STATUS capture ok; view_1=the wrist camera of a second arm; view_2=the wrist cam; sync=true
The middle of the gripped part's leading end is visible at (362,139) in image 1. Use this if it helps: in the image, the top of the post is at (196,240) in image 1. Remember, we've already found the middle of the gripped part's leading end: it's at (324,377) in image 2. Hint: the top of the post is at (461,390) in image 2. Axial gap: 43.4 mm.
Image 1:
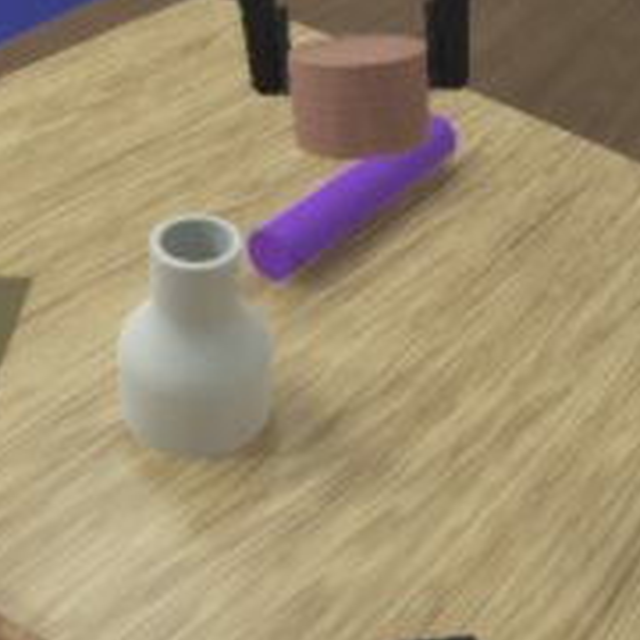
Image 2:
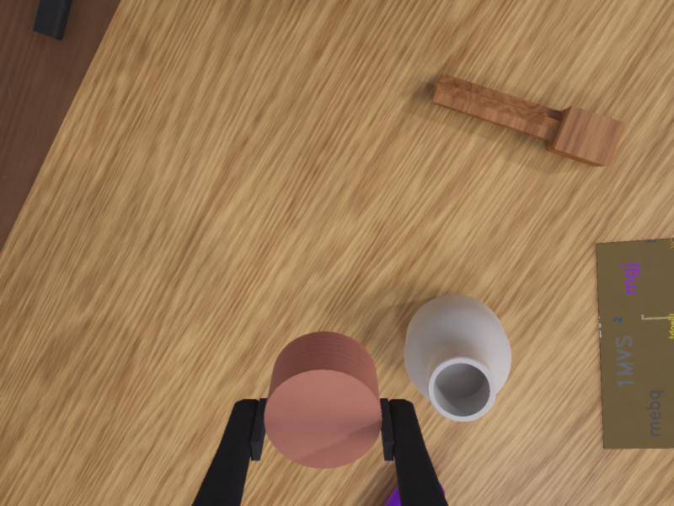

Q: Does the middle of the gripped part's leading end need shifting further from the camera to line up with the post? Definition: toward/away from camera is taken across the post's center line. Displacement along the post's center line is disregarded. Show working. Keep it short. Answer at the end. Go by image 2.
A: Image 2: leading end at (324,377), post at (461,390)
Image 1: leading end at (362,139), post at (196,240)
Let g be the gap along the axis, d the offset away from image 2's camera, and s the offset to the right in image 2
s ≈ -39.5 mm
In image 2 it looks -6.4 mm out along the axis: 0.36 g + 0.9 d + 0.26 s = -6.4
In image 1 it looks 20.3 mm out along the axis: 0.81 g + 0.56 d + 0.19 s = 20.3
Solving: g = 43.3 mm, d = -13.0 mm
Answer: Yes
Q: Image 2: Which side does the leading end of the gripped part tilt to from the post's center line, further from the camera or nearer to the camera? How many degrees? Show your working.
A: Leading end at (324,377)
10 mm back along its center line: (323,399)
If it were straight, that would be at (317,391)
The difference has a component of 7.6 px further from the camera
At about 3.89 px/mm, that's 7.6 / 3.89 = 2.0 mm
Its rear end leans asin(2.0 / 10) = 12° that way, so its leading end points nearer to the camera
Answer: Nearer, 12°
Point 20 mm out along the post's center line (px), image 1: (196,169)
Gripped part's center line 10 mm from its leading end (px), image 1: (359,90)
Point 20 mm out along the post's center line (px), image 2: (465,415)
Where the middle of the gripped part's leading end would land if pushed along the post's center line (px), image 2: (348,332)
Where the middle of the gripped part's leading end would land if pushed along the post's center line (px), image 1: (344,307)
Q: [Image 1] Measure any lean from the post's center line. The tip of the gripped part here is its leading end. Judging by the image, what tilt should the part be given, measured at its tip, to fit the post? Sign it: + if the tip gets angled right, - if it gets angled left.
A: -7°
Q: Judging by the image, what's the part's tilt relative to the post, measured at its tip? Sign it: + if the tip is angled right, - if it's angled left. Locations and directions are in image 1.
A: 7°
